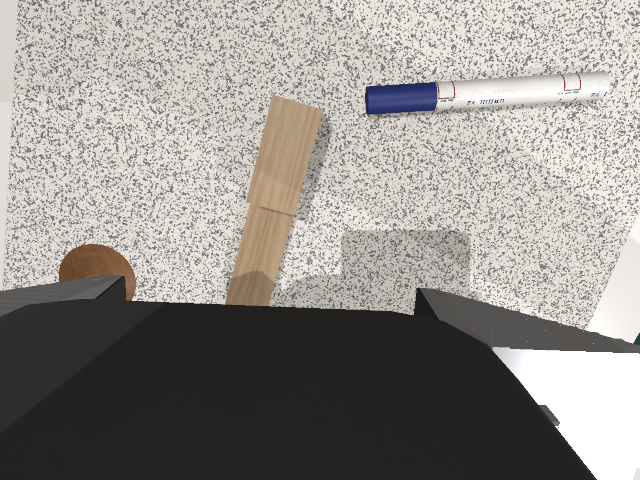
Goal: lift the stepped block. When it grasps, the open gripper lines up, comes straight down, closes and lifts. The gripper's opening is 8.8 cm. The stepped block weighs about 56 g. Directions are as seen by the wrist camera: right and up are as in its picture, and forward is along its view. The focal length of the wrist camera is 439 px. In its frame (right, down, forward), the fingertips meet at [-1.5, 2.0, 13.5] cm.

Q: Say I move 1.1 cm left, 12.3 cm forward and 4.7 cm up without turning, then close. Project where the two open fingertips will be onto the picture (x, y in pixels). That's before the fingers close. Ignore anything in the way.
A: [200, 190] and [350, 197]

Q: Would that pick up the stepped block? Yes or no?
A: Yes

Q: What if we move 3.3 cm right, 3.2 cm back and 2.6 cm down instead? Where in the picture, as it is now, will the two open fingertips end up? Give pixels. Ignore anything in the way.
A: [210, 430] and [583, 442]

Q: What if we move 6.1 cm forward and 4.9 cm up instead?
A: [187, 170] and [384, 179]

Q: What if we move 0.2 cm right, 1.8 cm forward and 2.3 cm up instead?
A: [155, 227] and [407, 238]

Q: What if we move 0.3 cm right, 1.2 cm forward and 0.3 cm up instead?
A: [152, 286] and [415, 297]

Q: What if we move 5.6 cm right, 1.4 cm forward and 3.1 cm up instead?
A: [311, 202] and [568, 214]

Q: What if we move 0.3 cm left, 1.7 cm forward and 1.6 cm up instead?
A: [141, 247] and [395, 258]
